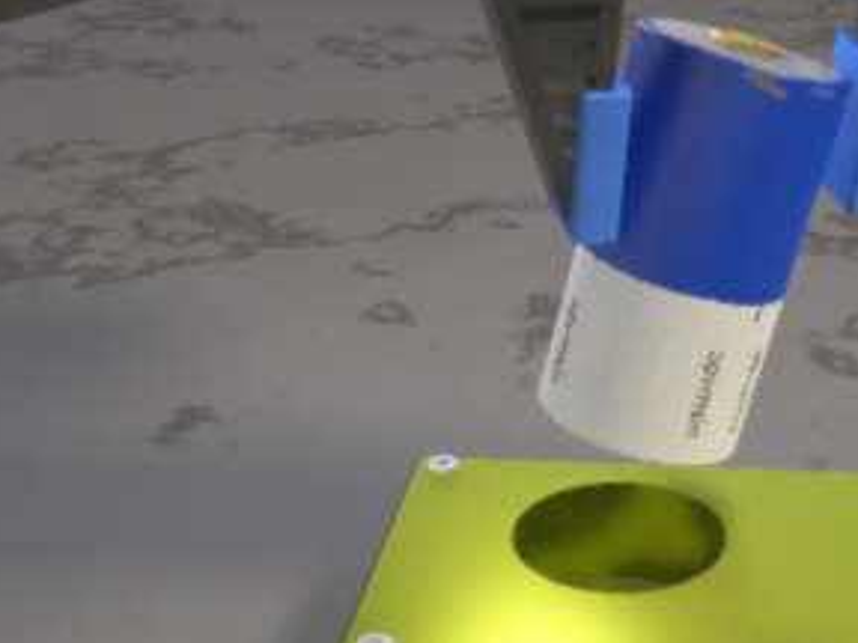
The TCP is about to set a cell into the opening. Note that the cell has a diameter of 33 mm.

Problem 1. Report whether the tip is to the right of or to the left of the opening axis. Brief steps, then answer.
Tip at (636, 419), opening at (619, 534)
Gap along the axis ≈ 11.1 mm
Pushed straight in, it lands at (635, 479)
Its miss has a component of 15.9 px to the right
Scale that way ≈ 6.26 px/mm
Offset = 15.9 / 6.26 = 2.5 mm
Answer: right
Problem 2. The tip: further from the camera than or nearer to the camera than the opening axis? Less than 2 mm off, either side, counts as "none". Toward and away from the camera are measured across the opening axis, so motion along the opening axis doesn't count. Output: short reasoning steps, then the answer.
Tip at (636, 419), opening at (619, 534)
Gap along the axis ≈ 11.1 mm
Pushed straight in, it lands at (635, 479)
Its miss has a component of 54.9 px further from the camera
Scale that way ≈ 3.12 px/mm
Offset = 54.9 / 3.12 = 17.6 mm
Answer: further
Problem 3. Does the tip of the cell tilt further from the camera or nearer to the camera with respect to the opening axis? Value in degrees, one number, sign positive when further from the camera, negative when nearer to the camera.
-4
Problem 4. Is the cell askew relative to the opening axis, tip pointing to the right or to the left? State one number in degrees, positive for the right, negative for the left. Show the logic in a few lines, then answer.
Tip at (636, 419)
50 mm back along its center line: (725, 121)
If it were straight, that would be at (640, 114)
The difference has a component of 85.9 px to the right
At about 6.74 px/mm, that's 85.9 / 6.74 = 12.7 mm
Its tail end leans asin(12.7 / 50) = 15° that way, so its tip points to the left
Answer: -15
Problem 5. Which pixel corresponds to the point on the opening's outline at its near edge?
(618, 593)
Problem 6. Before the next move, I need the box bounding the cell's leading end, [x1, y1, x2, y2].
[537, 375, 733, 467]
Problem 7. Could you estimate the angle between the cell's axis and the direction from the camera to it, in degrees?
69°
